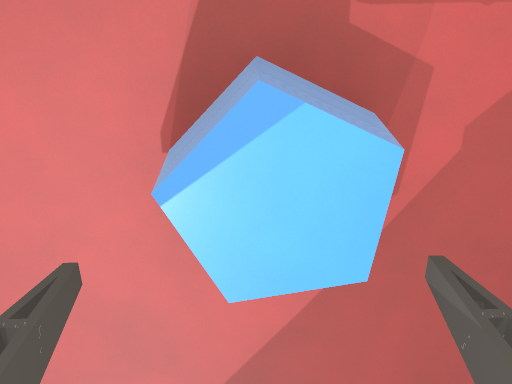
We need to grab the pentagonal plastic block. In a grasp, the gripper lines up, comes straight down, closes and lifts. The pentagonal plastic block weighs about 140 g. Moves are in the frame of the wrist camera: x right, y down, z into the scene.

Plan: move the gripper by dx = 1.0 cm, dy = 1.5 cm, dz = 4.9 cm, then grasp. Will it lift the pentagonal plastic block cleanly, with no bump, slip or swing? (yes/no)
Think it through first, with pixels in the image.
Open fingertips: (149, 291) and (408, 286)
Their height above the table: 1.7 cm
Way in: clear.
Between the pads: nothing. They close 0.7 cm to the side of it.
Answer: no
